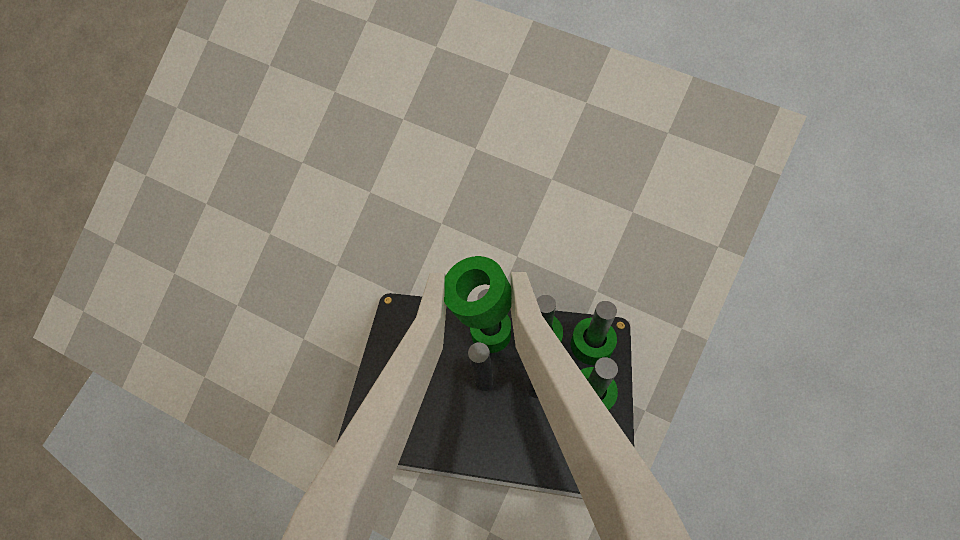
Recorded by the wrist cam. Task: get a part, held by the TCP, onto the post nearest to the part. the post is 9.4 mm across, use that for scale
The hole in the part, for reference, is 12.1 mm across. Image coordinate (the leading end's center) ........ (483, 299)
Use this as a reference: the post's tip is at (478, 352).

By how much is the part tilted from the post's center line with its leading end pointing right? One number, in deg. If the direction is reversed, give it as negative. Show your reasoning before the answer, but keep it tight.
Leading end at (483, 299)
10 mm back along its center line: (474, 287)
If it were straight, that would be at (481, 286)
The difference has a component of 6.8 px left
At about 2.96 px/mm, that's 6.8 / 2.96 = 2.3 mm
Its rear end leans asin(2.3 / 10) = 13° that way, so its leading end points right
Answer: 13
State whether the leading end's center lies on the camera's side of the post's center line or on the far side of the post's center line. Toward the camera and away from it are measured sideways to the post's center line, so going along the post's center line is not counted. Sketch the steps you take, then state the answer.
Leading end at (483, 299), post at (478, 352)
Gap along the axis ≈ 43.2 mm
Pushed straight on, it lands at (488, 344)
Its miss has a component of 6.1 px away from the camera
Scale that way ≈ 2.15 px/mm
Offset = 6.1 / 2.15 = 2.8 mm
Answer: Far side
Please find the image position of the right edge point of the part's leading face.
(512, 291)
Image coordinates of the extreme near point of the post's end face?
(480, 362)
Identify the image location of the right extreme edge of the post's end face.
(489, 350)
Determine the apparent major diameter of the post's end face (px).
21
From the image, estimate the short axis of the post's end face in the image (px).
20
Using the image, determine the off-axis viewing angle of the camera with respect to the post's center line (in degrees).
21
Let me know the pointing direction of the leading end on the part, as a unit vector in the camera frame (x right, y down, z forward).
[0.29, 0.46, 0.84]
